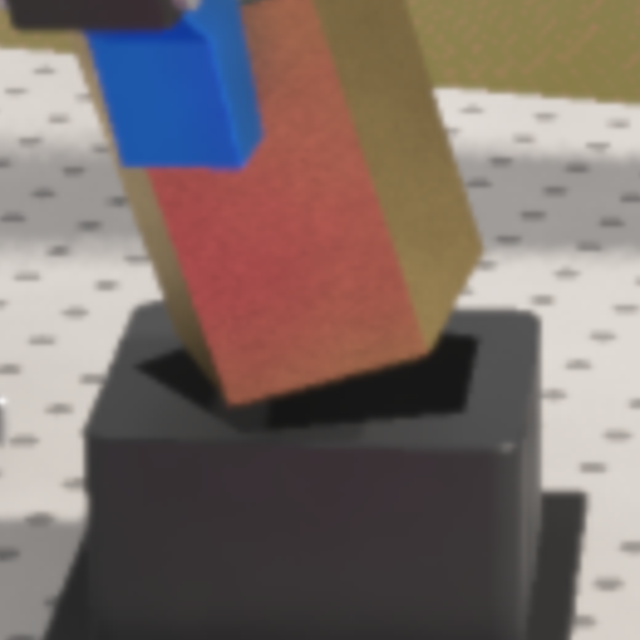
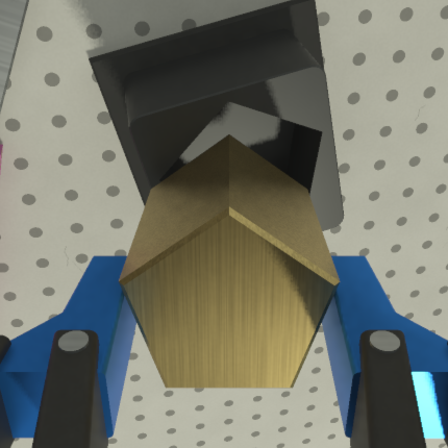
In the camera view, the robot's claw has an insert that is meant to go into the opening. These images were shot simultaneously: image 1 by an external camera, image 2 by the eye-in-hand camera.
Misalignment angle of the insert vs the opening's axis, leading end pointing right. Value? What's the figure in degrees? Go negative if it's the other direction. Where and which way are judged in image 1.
16
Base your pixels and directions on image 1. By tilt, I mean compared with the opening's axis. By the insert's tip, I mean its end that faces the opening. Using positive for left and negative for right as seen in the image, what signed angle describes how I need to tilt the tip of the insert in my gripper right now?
16°
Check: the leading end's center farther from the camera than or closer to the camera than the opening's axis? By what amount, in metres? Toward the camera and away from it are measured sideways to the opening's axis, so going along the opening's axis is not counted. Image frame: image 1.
0.0074 m closer
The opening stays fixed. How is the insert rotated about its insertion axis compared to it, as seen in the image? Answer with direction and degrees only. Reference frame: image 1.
clockwise 14 degrees
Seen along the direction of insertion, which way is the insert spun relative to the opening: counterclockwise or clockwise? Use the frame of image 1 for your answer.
It's spun clockwise.
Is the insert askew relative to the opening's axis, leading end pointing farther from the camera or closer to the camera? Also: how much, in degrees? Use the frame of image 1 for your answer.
6° farther
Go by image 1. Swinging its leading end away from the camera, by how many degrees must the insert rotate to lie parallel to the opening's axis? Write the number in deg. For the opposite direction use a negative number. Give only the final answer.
-6
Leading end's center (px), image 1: [332, 322]
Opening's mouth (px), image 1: [320, 370]
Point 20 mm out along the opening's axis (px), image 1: [316, 214]
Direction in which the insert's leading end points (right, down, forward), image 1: [0.25, 0.81, 0.53]
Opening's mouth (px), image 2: [246, 178]
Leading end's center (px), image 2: [229, 211]
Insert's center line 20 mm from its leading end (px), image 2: [229, 245]
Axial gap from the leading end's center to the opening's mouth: 0.0088 m
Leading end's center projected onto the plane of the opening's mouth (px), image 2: [222, 192]
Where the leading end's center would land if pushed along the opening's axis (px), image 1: [333, 391]
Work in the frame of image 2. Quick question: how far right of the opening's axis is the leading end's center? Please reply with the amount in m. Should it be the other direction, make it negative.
-0.0074
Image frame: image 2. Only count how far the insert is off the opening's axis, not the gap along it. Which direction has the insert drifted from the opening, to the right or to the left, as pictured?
It has drifted to the left.
